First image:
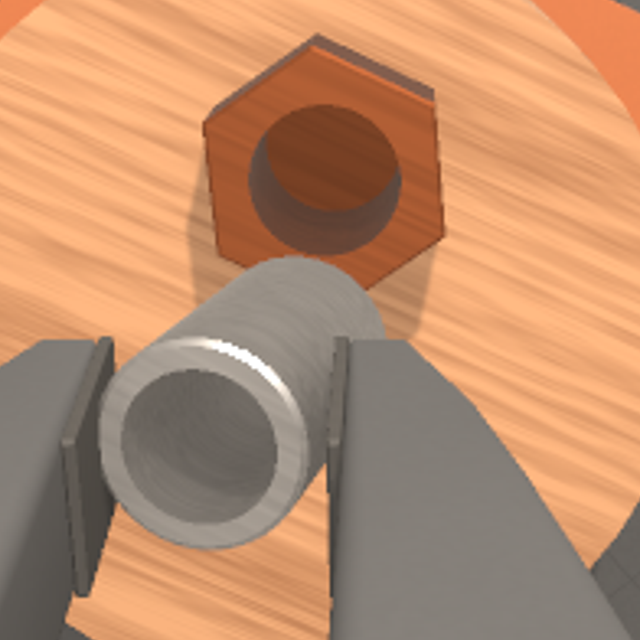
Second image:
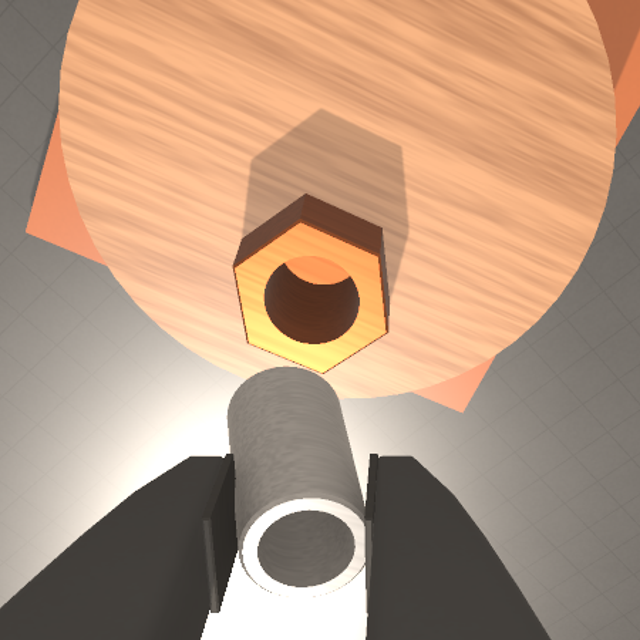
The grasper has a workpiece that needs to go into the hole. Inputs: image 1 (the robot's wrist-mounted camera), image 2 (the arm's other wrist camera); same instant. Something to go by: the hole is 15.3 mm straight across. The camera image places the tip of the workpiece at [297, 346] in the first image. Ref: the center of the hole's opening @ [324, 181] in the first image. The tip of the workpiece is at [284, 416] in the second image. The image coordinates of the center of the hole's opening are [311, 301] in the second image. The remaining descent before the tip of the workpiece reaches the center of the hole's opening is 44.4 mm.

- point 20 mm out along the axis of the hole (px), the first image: [315, 221]
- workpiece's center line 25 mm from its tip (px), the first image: [206, 440]
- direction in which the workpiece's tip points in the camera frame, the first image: [0.18, -0.29, 0.94]
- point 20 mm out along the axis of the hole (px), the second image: [301, 359]
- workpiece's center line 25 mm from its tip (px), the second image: [305, 539]
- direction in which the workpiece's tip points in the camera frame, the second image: [-0.18, -0.59, 0.79]
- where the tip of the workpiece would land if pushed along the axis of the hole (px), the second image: [311, 272]
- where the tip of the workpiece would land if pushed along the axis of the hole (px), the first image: [323, 229]

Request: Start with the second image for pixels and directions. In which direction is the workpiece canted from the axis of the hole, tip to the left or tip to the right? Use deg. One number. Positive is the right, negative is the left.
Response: -10.3

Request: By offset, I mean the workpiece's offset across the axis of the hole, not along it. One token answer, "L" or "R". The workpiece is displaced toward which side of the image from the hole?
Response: L

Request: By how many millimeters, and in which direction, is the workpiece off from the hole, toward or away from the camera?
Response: 4.9 mm toward the camera

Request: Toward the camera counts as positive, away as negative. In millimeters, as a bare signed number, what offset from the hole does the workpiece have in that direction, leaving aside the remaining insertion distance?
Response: 4.9

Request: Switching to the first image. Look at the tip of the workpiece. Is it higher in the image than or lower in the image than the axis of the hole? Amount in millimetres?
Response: lower, 4.9 mm

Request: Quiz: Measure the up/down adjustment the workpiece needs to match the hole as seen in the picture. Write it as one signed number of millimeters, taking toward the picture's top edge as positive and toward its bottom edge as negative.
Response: +4.9 mm
